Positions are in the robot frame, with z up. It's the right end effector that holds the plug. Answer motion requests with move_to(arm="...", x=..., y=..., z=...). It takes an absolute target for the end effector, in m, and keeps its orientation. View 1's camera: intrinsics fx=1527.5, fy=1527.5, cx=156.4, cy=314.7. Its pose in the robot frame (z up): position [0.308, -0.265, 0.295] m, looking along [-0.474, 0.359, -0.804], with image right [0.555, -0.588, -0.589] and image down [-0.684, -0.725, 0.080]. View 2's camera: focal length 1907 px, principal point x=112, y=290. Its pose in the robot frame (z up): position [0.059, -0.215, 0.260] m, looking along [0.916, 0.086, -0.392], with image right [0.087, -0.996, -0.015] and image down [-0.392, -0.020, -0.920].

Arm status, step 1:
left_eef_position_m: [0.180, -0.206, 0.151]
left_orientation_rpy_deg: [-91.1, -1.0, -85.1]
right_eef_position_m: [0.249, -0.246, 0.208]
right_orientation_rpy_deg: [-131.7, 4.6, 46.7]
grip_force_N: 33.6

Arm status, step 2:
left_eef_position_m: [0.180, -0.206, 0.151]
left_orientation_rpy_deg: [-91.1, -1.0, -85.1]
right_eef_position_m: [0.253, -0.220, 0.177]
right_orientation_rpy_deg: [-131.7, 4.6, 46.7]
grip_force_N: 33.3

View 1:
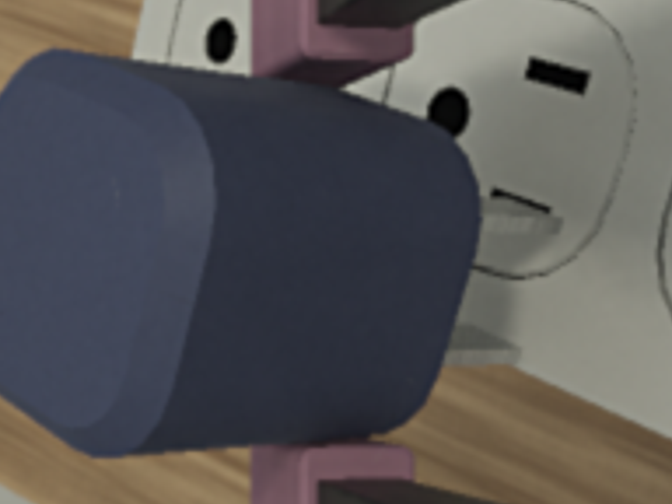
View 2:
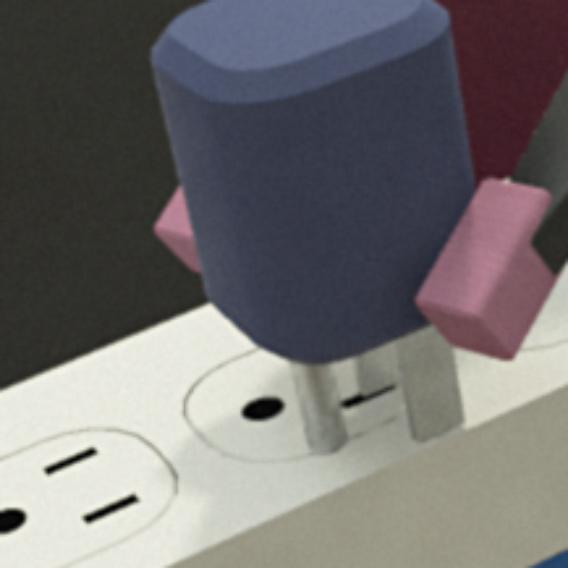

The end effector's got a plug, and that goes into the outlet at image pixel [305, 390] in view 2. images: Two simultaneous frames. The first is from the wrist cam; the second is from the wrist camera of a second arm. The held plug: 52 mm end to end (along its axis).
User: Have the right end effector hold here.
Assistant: move_to(arm="right", x=0.253, y=-0.220, z=0.177)
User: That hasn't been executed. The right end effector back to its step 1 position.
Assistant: move_to(arm="right", x=0.249, y=-0.246, z=0.208)
